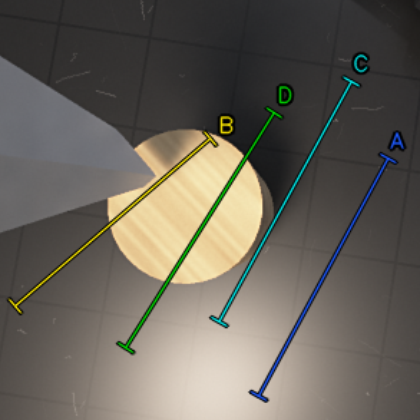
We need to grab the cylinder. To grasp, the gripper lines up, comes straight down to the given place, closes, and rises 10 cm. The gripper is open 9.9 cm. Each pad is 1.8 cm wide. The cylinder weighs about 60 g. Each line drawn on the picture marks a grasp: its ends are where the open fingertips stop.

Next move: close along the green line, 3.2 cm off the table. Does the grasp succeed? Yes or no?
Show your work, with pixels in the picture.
Open fingertips: [125, 347] and [274, 112]
Way in: clear.
The fingers overlap it by 2.6 cm from their tips.
Width at the pads: 4.7 cm
Once gripped, the pads press on it head-on.
Weight: about 60 g
Center of mass: [204, 210], 0.3 cm horizontally from the middle of where it's gripped
The pads can hold that.
Answer: Yes
